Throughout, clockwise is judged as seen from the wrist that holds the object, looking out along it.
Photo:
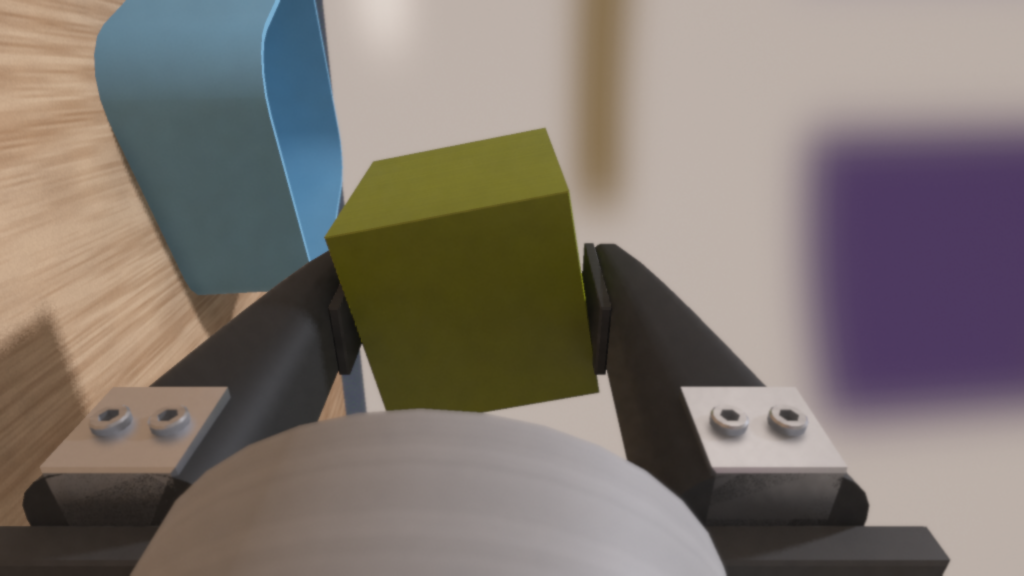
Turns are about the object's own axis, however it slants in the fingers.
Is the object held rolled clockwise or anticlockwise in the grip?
anticlockwise

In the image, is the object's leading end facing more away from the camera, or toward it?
away

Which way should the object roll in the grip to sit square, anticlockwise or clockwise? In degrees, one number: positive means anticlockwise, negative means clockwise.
-11
